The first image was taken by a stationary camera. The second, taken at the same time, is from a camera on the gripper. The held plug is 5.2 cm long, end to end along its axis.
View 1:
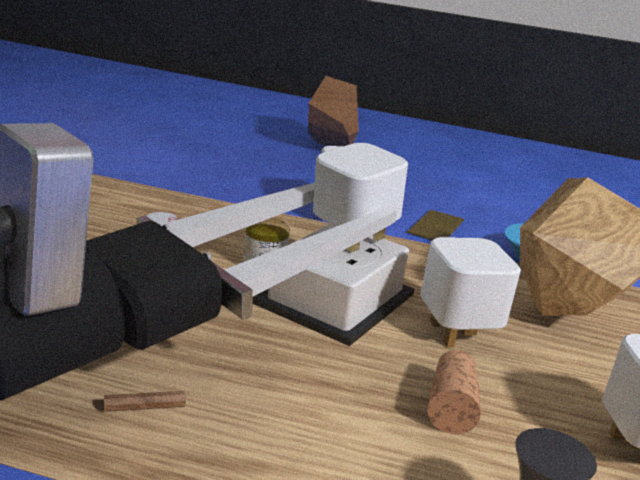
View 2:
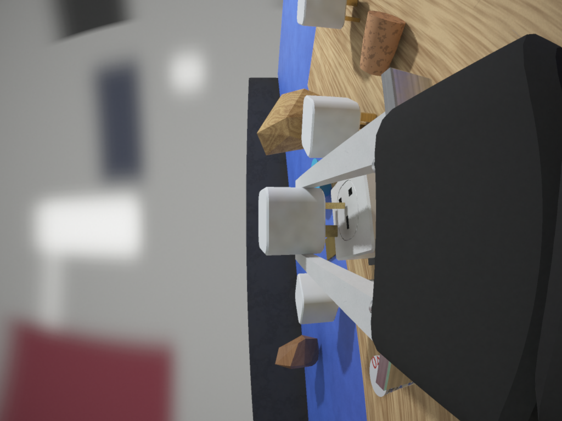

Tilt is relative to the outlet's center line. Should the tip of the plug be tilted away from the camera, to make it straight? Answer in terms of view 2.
No
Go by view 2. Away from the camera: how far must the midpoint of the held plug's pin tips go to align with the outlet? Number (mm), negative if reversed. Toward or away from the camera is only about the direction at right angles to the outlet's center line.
-12.2
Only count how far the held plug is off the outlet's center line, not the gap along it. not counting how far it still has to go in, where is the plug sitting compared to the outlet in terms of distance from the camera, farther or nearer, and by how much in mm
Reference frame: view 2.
farther, 12.2 mm
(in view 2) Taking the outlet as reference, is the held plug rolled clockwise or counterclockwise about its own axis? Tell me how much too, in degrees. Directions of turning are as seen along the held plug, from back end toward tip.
Clockwise, 14°
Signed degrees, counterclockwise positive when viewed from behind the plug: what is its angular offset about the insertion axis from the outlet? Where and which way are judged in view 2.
-14
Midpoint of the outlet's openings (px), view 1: [347, 250]
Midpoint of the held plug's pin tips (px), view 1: [354, 238]
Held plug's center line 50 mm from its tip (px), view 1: [361, 161]
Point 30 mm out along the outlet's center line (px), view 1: [354, 203]
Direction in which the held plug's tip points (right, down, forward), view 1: [-0.06, 0.87, 0.49]
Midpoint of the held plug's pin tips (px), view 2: [337, 219]
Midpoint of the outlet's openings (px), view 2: [346, 211]
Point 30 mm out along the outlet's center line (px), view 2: [300, 212]
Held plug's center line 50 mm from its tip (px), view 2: [264, 220]
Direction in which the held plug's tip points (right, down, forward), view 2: [0.98, 0.00, 0.19]
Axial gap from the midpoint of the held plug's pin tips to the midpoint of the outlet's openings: 2.9 mm
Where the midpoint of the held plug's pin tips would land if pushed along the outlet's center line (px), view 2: [341, 219]
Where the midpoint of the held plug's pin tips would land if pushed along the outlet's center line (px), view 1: [354, 242]
